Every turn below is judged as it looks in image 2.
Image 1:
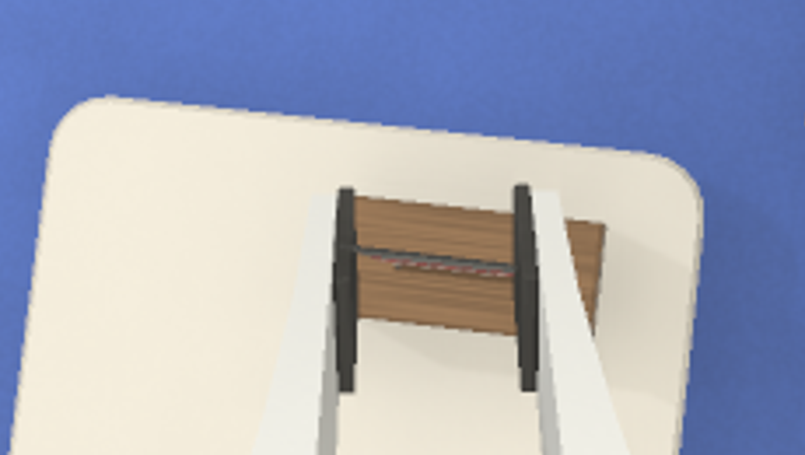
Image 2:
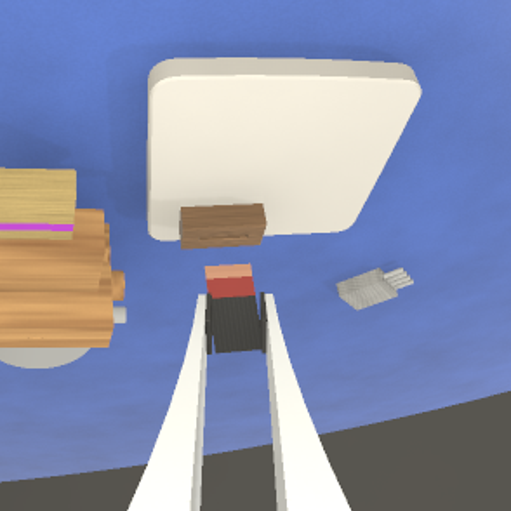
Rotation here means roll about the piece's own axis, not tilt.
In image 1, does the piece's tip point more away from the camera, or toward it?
Away

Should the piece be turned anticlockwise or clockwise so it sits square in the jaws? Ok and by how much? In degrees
Anticlockwise, 7.8°

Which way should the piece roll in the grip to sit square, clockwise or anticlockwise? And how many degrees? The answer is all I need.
Anticlockwise, 7.8°
